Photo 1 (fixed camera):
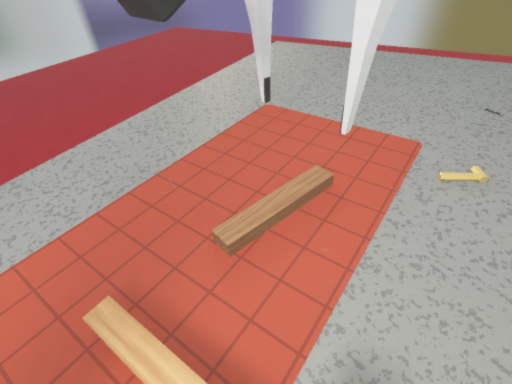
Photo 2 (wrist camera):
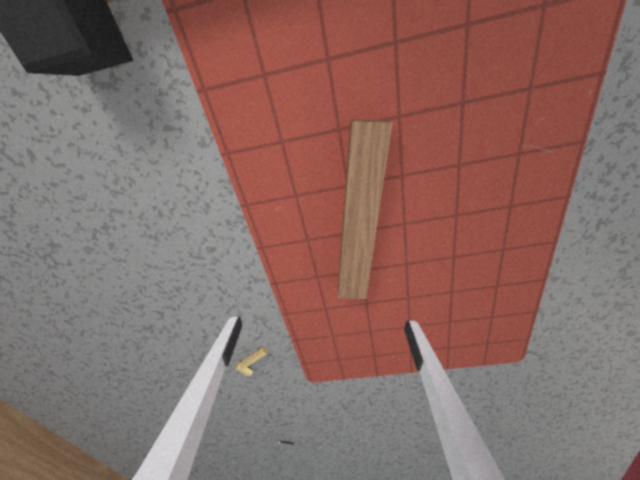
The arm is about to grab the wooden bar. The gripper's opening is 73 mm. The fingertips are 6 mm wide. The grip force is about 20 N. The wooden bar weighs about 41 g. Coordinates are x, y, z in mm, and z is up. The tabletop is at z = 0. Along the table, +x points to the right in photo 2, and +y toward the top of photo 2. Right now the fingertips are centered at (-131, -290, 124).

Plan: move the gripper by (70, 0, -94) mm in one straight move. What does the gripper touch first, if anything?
Nothing

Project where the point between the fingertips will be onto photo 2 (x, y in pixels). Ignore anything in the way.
(416, 227)

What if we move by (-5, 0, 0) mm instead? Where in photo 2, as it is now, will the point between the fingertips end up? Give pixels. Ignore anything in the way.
(312, 322)

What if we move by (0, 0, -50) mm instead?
(323, 259)
